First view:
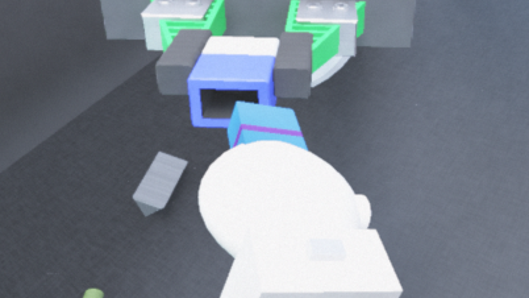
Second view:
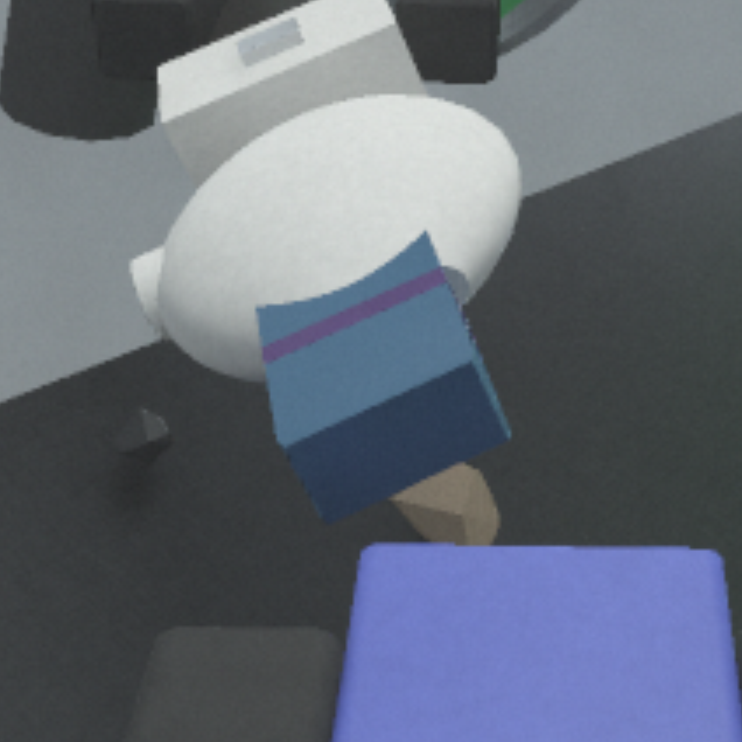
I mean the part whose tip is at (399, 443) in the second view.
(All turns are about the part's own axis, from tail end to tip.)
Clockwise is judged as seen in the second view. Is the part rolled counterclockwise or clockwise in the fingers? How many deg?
19° counterclockwise
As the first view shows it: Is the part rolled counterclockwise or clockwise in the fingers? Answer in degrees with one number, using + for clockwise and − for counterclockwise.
19
